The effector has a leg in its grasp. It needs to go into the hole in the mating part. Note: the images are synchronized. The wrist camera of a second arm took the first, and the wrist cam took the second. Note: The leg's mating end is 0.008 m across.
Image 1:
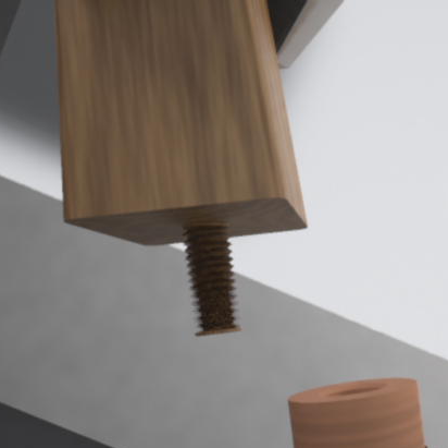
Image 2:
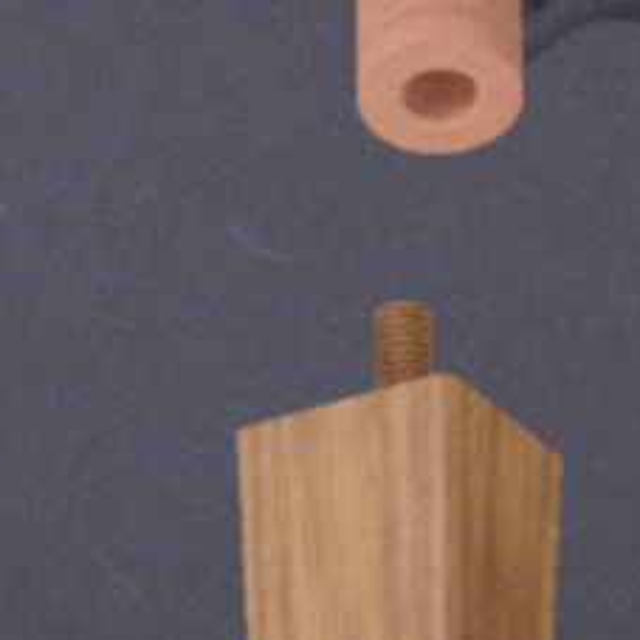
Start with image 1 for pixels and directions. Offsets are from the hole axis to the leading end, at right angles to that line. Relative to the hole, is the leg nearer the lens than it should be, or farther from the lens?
Farther
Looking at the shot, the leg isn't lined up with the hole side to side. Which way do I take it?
Right
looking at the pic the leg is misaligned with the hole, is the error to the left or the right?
to the left
